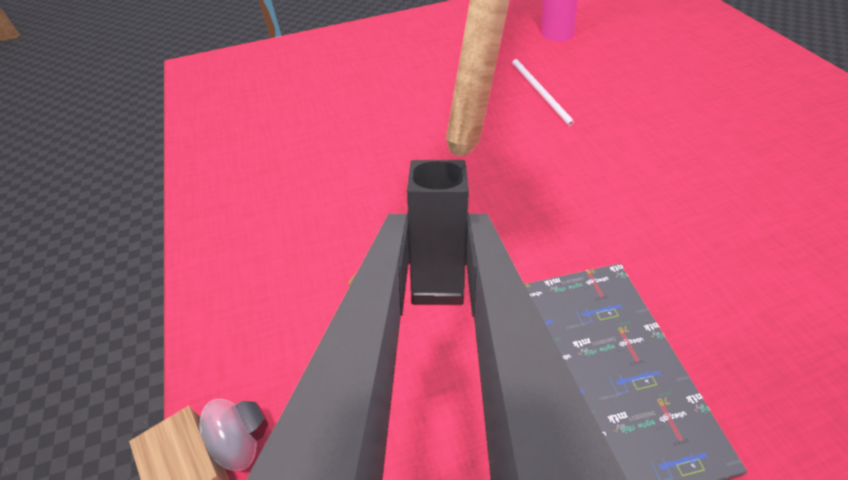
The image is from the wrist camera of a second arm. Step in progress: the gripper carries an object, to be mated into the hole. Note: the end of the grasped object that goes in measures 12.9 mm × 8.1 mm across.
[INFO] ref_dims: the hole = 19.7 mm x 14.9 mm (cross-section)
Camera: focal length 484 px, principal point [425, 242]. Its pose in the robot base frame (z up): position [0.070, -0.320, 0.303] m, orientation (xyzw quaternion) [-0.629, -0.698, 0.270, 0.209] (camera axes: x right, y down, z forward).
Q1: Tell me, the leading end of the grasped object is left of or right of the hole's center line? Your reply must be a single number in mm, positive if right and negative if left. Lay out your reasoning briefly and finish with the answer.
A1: Leading end at [460, 152], hole at [437, 174]
Gap along the axis ≈ 5.5 mm
Pushed straight in, it lands at [460, 169]
Its miss has a component of 22.0 px right
Scale that way ≈ 3.33 px/mm
Offset = 22.0 / 3.33 = 6.6 mm
Final answer: 6.6
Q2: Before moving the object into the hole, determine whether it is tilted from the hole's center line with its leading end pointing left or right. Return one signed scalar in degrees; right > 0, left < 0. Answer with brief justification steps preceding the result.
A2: Leading end at [460, 152]
30 mm back along its center line: [481, 45]
If it were straight, that would be at [463, 45]
The difference has a component of 18.0 px right
At about 3.77 px/mm, that's 18.0 / 3.77 = 4.8 mm
Its rear end leans asin(4.8 / 30) = 9° that way, so its leading end points left
Final answer: -9
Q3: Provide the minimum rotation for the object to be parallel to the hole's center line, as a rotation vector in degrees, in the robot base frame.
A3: [8, 8, 3]
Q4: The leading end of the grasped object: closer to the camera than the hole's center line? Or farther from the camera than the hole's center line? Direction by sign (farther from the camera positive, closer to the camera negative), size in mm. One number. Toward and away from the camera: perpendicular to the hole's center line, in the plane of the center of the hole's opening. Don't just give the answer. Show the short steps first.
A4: Leading end at [460, 152], hole at [437, 174]
Gap along the axis ≈ 5.5 mm
Pushed straight in, it lands at [460, 169]
Its miss has a component of 5.1 px farther from the camera
Scale that way ≈ 1.41 px/mm
Offset = 5.1 / 1.41 = 3.6 mm
Final answer: 3.6
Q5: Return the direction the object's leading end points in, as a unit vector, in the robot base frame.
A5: [0.42, -0.15, -0.90]
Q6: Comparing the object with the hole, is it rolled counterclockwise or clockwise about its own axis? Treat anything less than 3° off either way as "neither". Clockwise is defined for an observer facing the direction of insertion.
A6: Clockwise
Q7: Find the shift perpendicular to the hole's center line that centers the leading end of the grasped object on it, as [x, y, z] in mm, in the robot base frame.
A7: [3.9, -6.3, 1.2]
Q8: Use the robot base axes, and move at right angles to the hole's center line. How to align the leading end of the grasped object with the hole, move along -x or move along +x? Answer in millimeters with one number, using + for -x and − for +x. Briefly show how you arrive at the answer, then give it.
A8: Move right ≈ -6.6 mm, along [-0.08, 1.00, -0.03]
Move farther from the camera ≈ -3.6 mm, along [-0.95, -0.08, -0.30]
x: -6.6 × -0.08 + -3.6 × -0.95 = 3.9 mm
Final answer: -3.9
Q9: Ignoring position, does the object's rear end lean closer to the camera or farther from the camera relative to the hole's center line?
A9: Farther
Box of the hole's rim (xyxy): [412, 161, 463, 189]
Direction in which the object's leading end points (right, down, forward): [-0.16, 0.88, 0.44]
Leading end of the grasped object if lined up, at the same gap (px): [437, 157]
